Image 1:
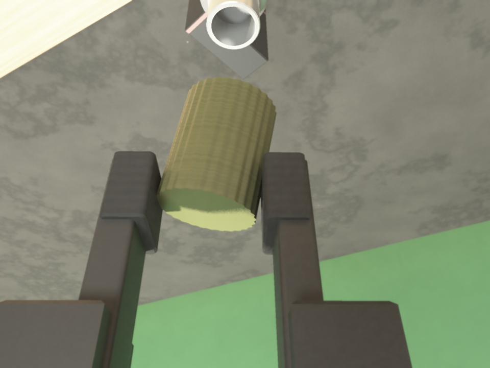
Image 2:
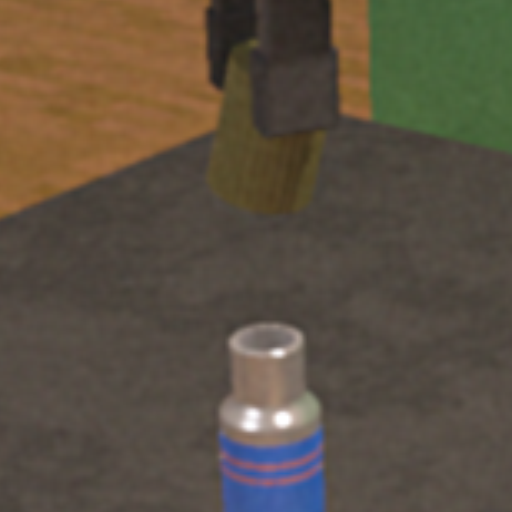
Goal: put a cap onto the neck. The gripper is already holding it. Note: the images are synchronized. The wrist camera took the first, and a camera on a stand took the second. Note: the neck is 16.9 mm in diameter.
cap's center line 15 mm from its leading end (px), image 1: (219, 156)
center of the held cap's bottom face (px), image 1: (231, 107)
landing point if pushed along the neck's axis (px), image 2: (266, 339)
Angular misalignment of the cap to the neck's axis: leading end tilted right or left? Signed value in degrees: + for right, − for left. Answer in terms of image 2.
-13
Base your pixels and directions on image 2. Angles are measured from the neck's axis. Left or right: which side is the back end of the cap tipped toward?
Right
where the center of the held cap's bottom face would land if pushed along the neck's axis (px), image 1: (233, 26)
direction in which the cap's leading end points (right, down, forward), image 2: [-0.17, 0.80, 0.58]
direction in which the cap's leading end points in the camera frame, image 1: [0.19, -0.88, 0.43]
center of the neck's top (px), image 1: (233, 27)
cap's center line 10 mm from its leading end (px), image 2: (267, 147)
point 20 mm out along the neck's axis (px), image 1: (232, 67)
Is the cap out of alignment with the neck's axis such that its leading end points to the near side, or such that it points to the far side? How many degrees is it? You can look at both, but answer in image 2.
8 deg to the far side
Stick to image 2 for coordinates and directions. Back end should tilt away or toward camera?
away
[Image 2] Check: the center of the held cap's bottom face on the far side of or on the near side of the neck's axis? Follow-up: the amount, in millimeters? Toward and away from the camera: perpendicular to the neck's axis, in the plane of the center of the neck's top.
0.1 mm to the far side
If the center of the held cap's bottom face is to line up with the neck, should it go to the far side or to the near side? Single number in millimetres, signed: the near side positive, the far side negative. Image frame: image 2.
0.1
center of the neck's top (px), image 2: (266, 339)
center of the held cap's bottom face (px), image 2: (259, 187)
